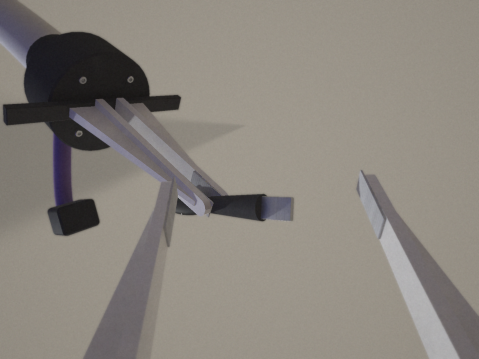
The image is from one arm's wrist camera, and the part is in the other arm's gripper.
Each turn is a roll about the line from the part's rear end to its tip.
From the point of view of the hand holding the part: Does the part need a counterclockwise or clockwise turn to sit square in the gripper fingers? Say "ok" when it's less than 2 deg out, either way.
clockwise
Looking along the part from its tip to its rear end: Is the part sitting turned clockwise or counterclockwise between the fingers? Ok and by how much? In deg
clockwise, 17 deg
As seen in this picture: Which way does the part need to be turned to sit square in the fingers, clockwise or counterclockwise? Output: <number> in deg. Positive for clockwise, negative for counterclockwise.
-17
